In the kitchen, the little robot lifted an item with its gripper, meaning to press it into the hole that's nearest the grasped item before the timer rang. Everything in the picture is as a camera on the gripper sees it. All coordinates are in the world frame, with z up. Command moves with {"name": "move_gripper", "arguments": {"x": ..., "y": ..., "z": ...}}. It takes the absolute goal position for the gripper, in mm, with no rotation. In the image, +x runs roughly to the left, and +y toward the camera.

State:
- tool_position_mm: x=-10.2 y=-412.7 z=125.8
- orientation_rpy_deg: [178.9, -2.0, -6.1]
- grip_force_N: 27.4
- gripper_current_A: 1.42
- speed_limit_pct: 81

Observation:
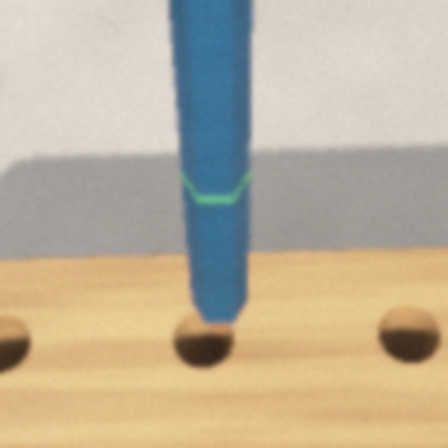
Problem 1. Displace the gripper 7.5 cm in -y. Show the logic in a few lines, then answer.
Now at x=-10.2 y=-412.7 z=125.8
Move by x=0.0 y=-75.0 z=0.0
x: -10.2 + 0.0 = -10.2
y: -412.7 - 75.0 = -487.7
z: 125.8 + 0.0 = 125.8
Final answer: {"name": "move_gripper", "arguments": {"x": -10.2, "y": -487.7, "z": 125.8}}

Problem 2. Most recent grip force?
27.4 N
